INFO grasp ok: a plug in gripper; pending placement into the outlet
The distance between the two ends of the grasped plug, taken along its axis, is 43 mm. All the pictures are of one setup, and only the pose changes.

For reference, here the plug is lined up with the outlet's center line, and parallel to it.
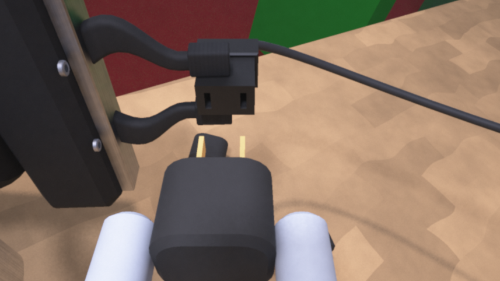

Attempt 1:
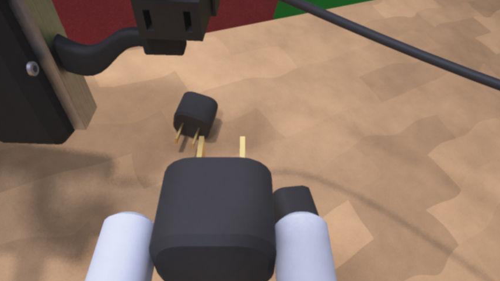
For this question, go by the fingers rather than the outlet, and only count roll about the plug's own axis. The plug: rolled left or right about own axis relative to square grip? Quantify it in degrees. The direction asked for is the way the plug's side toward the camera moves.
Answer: 0 degrees
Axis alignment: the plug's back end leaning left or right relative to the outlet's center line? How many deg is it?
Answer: Right, 4 degrees
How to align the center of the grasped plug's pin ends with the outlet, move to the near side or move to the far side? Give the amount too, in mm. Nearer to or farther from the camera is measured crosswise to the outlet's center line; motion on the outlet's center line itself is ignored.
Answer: Near side, 17.7 mm
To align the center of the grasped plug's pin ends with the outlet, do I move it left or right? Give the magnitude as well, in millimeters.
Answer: Left, 26.7 mm
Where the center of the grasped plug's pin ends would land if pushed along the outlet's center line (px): (232, 89)

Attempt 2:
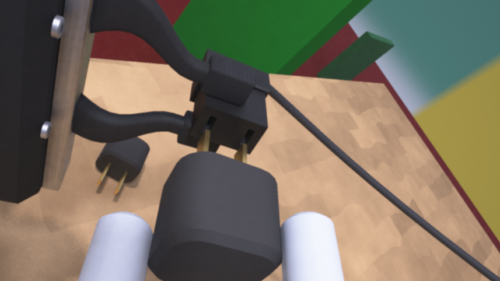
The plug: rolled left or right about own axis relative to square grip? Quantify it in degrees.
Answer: Right, 28 degrees
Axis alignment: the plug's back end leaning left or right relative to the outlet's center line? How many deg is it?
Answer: Left, 1 degree
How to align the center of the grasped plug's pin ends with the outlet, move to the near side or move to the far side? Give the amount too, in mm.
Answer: Near side, 3.9 mm
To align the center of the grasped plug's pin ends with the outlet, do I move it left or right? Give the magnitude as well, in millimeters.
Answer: Right, 1.8 mm
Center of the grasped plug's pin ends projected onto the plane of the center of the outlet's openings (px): (222, 140)

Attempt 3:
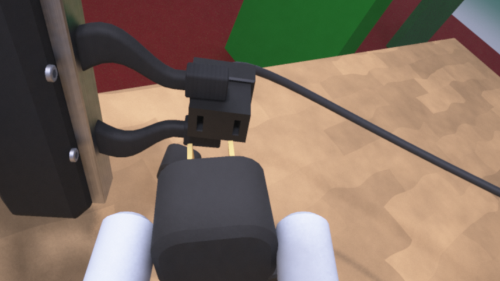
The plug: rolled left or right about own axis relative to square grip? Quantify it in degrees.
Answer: 0 degrees
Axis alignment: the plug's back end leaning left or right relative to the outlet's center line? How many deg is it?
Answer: Right, 6 degrees
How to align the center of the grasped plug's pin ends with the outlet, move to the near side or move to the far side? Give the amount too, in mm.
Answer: Far side, 0.6 mm
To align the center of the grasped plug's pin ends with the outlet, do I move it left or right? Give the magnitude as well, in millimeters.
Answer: Right, 1.6 mm
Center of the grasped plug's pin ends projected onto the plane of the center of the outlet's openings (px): (213, 124)

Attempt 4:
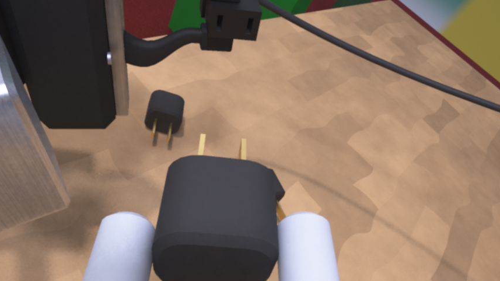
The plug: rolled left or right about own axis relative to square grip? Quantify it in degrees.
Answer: Right, 9 degrees
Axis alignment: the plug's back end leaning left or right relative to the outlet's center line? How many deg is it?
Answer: Left, 9 degrees
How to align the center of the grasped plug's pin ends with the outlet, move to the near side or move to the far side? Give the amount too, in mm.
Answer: Near side, 5.8 mm
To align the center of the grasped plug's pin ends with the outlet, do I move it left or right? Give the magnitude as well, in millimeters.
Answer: Right, 12.6 mm
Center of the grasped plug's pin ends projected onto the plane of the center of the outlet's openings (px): (207, 42)
